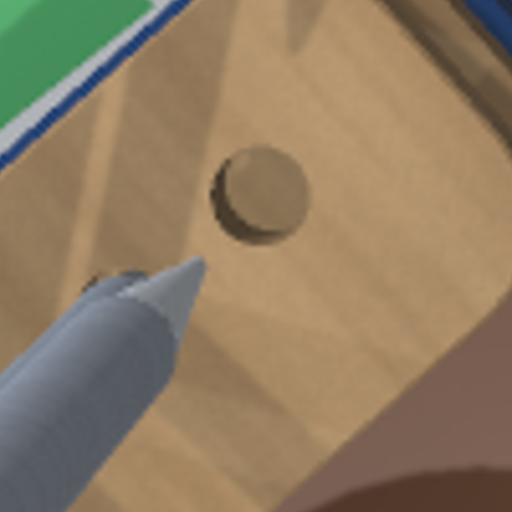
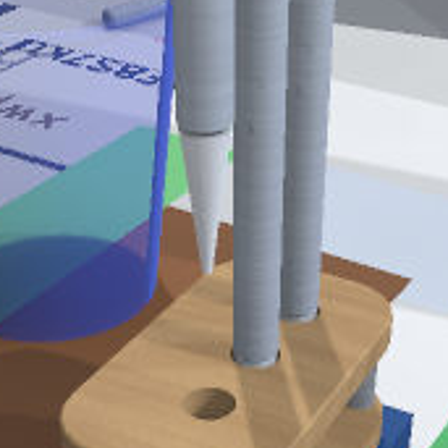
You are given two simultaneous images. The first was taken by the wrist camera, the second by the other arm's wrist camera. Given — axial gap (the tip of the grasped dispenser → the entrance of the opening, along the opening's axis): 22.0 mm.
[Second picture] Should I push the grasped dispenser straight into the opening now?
Yes. It's lined up and straight, so guide it straight in.
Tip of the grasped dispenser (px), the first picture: (197, 266)
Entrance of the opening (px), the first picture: (260, 196)
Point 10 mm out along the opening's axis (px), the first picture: (233, 226)
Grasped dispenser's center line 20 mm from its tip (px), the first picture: (125, 346)
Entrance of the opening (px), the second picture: (209, 403)
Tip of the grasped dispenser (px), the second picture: (207, 271)
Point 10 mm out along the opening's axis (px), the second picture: (208, 346)
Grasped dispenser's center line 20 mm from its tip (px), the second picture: (205, 130)
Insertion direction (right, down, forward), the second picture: [-0.02, 0.80, 0.60]
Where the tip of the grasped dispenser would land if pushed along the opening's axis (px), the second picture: (209, 403)
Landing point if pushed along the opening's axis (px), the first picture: (260, 196)
